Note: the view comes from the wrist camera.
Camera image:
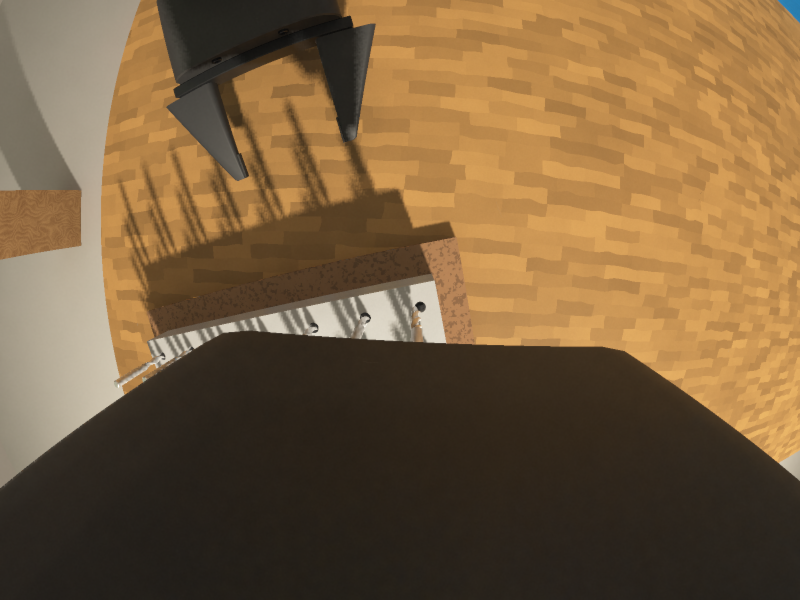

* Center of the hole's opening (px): (420, 307)
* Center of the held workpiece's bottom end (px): (415, 310)
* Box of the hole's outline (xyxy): [414, 301, 425, 312]
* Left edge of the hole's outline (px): (414, 307)
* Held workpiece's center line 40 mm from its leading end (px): (416, 336)
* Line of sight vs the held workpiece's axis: 14°
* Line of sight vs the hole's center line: 14°
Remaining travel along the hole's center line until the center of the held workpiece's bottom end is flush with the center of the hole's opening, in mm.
Can't tell exactly from nearly end-on: probably 0 to 9 mm. A look from the side would help.
